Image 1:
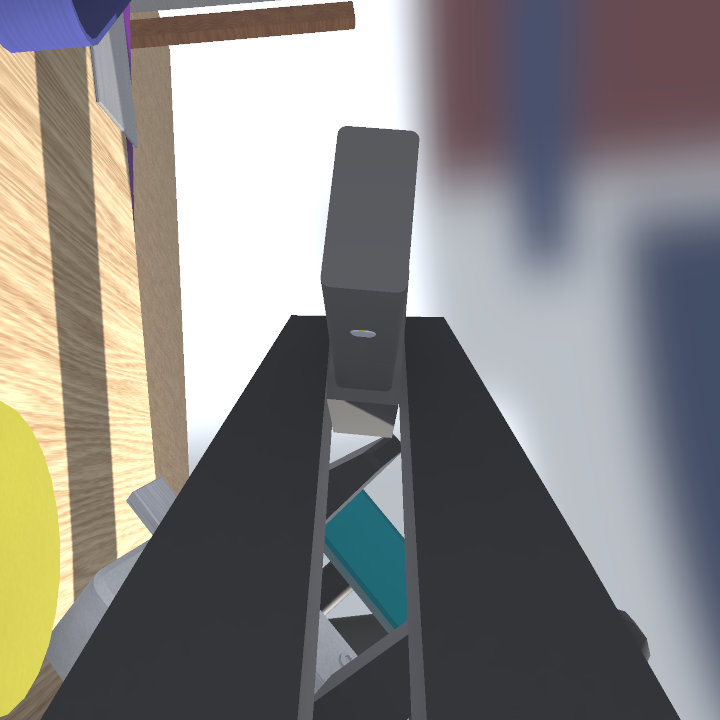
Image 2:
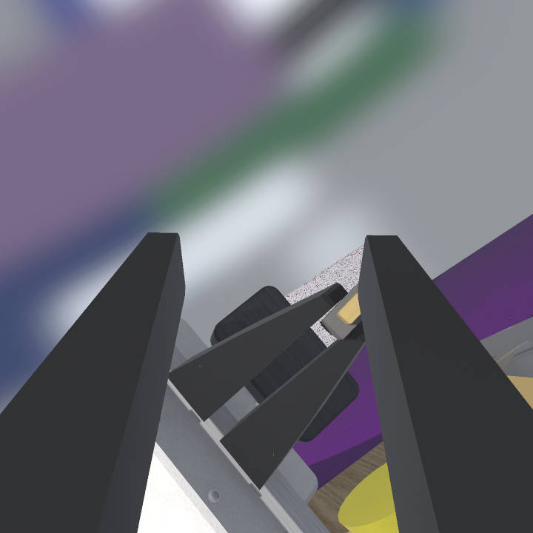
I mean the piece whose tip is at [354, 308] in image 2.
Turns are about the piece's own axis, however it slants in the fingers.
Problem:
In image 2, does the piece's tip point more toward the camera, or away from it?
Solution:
Toward

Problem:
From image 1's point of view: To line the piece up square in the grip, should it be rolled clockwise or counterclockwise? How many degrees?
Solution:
4.5 degrees counterclockwise

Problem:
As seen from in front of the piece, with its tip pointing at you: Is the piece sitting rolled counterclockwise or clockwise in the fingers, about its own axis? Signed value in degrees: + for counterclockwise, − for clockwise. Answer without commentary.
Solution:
+4.5
